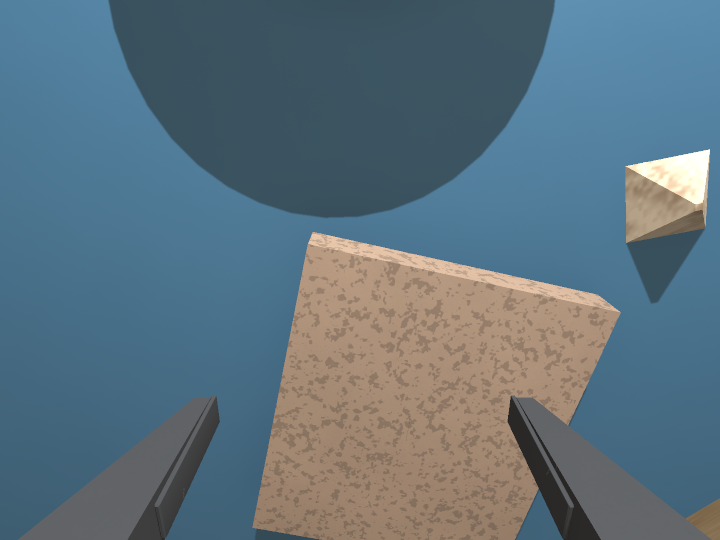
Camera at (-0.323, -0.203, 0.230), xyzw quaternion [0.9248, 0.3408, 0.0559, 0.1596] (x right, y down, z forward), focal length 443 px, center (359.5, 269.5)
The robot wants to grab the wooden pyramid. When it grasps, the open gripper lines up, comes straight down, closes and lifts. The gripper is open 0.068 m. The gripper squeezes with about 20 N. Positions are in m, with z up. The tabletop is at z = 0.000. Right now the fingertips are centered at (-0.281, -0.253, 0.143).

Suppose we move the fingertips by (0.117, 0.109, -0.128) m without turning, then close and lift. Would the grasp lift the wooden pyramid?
No.

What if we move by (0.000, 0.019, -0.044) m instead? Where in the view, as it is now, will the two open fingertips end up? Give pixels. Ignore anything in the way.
(294, 283) and (508, 283)

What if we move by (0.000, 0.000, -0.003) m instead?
(220, 402) and (504, 402)

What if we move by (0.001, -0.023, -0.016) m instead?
(191, 426) and (432, 426)

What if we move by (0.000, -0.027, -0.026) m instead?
(194, 411) and (416, 411)
